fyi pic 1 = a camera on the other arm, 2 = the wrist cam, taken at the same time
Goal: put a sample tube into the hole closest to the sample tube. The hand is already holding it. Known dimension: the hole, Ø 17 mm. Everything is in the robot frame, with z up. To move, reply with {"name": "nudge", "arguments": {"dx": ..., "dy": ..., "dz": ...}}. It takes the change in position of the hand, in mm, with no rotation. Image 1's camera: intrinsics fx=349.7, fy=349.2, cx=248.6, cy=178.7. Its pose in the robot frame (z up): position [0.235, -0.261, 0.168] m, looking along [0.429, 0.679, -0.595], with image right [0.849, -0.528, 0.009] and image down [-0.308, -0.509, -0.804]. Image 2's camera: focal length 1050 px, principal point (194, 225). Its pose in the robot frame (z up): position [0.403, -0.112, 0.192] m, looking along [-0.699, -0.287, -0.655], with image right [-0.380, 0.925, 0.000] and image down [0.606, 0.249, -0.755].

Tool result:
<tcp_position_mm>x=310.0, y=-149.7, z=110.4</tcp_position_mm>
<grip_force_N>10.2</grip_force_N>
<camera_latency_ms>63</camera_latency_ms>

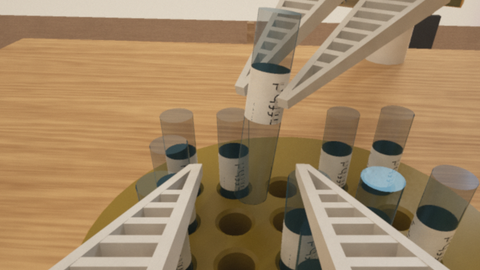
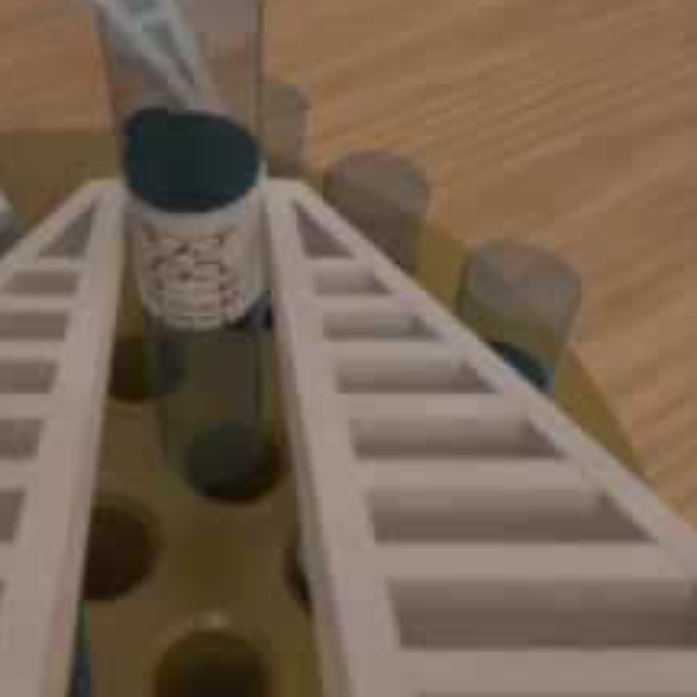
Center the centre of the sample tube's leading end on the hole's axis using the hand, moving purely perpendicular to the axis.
{"name": "nudge", "arguments": {"dx": -8.3, "dy": 0.9, "dz": 0.0}}
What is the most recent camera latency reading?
63 ms
